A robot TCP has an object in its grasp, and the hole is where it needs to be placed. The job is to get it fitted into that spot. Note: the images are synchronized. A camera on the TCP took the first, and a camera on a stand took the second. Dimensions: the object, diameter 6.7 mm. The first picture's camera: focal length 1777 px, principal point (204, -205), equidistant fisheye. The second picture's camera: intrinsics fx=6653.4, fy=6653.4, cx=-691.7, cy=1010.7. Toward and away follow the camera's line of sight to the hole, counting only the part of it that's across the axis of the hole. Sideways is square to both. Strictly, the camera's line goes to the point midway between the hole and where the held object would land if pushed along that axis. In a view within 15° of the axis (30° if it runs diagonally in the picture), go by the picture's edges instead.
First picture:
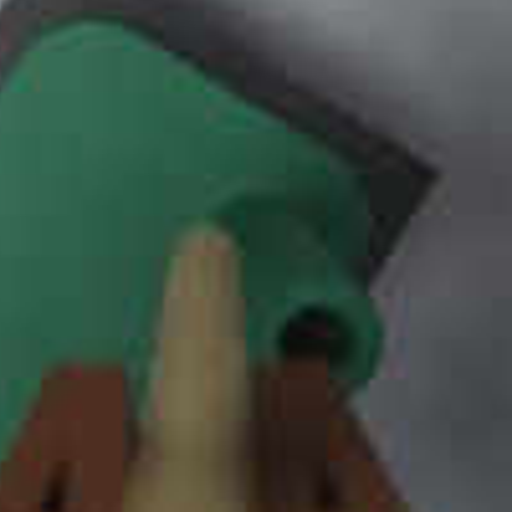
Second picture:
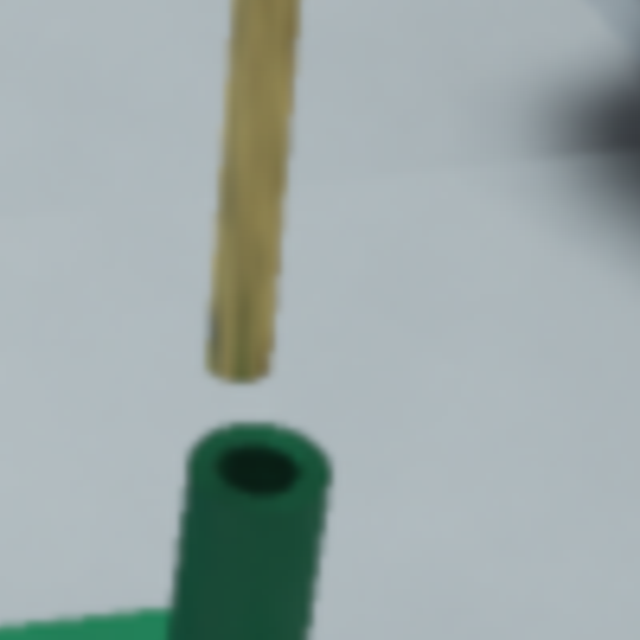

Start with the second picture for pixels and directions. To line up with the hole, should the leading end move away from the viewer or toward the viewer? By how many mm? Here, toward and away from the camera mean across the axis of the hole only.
toward, 14.8 mm

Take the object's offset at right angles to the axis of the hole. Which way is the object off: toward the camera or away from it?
Away from the camera, 14.8 mm.

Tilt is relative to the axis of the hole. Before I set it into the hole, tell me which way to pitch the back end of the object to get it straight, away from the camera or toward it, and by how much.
Toward the camera by 6°

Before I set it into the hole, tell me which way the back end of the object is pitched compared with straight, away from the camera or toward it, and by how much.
Away from the camera by 6°
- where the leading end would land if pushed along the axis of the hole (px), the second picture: (237, 370)
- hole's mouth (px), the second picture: (259, 467)
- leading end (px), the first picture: (205, 256)
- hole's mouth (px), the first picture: (317, 344)
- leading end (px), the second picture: (238, 366)
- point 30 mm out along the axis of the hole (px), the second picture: (292, 218)
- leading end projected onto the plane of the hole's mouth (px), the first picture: (204, 255)
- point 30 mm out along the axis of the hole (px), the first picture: (370, 428)

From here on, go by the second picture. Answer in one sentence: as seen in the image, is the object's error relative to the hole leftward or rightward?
Its error is leftward.

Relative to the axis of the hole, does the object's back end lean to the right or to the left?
left
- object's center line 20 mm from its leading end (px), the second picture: (252, 189)
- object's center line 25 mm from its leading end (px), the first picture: (203, 296)
